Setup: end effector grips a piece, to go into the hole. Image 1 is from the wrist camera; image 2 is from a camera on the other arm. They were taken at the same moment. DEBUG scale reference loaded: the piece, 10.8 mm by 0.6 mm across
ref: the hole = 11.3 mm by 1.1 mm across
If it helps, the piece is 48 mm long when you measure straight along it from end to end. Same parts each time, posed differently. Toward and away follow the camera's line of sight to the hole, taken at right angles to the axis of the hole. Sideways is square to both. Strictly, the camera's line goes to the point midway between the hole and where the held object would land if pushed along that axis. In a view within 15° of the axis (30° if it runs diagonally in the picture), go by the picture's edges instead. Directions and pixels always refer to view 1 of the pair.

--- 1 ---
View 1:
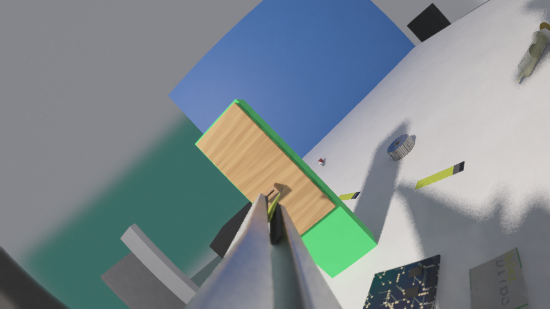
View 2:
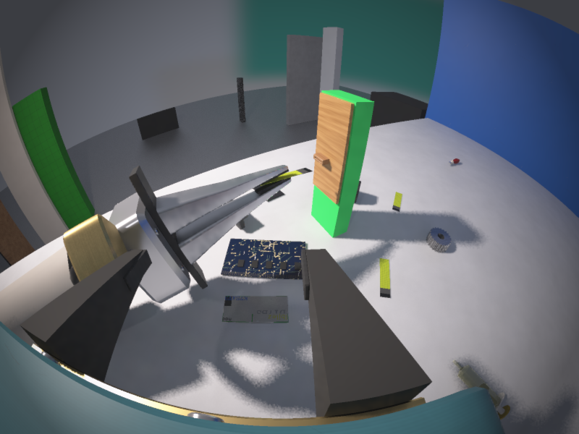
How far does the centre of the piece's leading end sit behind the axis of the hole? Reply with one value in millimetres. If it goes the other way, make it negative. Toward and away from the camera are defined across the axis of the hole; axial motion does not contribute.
-10.2
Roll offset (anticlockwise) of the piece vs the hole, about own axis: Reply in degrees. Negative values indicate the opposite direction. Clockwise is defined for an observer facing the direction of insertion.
12
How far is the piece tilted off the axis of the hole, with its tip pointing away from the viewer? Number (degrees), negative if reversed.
1
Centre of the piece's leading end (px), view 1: (277,194)
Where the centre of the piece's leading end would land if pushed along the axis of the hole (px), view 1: (281,185)
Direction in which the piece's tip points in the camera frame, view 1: [0.14, -0.17, 0.98]

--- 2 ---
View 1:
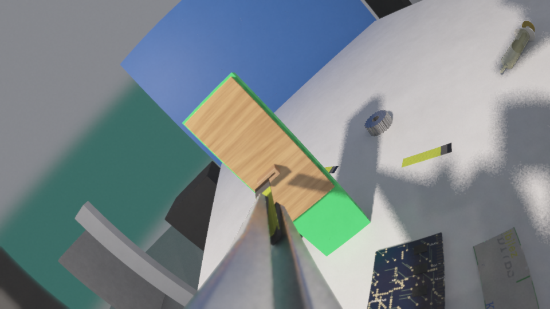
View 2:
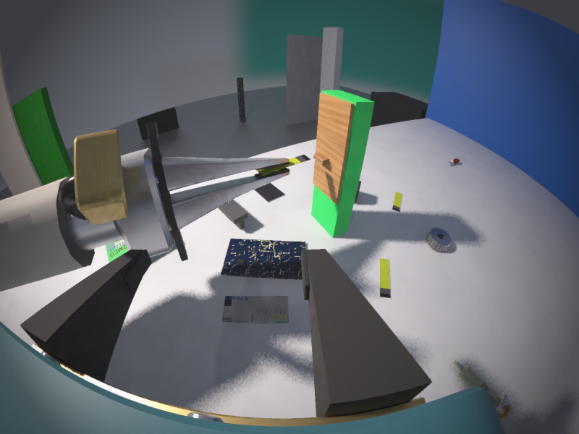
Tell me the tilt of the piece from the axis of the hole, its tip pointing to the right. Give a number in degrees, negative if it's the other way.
-3
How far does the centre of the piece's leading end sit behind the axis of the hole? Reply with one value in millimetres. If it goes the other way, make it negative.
-1.5
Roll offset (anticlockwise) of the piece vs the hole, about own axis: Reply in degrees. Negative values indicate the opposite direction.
0
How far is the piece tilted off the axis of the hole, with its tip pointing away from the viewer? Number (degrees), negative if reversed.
-3
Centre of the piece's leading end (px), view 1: (261,184)
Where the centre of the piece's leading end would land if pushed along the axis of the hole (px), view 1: (261,177)
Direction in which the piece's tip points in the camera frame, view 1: [-0.11, -0.35, 0.93]
